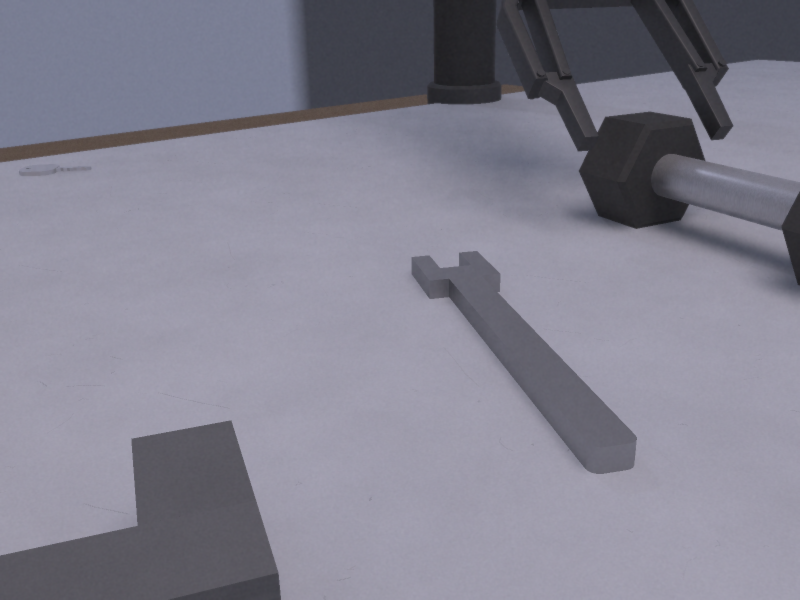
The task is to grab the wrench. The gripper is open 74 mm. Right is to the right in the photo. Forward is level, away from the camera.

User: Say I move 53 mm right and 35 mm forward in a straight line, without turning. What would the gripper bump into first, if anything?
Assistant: The dumbbell
